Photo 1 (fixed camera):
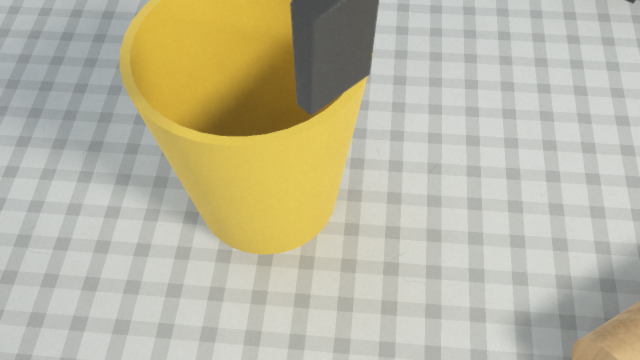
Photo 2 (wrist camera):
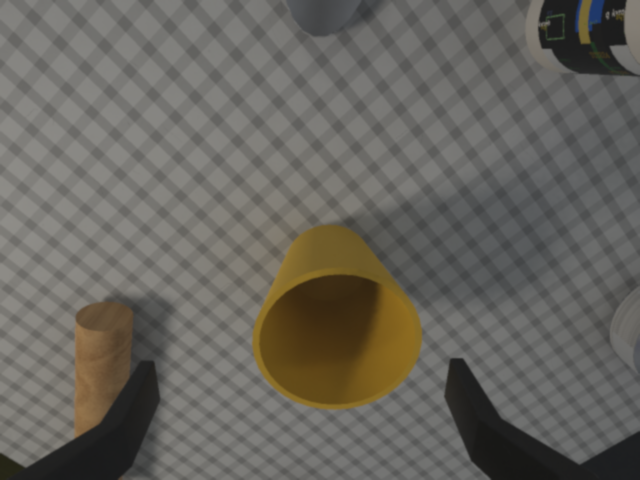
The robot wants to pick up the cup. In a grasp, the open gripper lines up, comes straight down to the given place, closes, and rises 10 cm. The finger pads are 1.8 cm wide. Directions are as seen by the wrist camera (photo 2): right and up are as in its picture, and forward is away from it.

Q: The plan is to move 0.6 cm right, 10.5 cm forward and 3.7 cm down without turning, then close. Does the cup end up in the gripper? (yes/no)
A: no

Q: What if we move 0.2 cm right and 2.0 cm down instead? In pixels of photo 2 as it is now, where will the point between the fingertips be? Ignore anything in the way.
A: [310, 436]

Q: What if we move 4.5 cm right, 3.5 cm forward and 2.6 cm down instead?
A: [408, 413]

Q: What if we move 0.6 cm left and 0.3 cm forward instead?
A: [287, 376]

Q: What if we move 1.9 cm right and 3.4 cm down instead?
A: [356, 474]
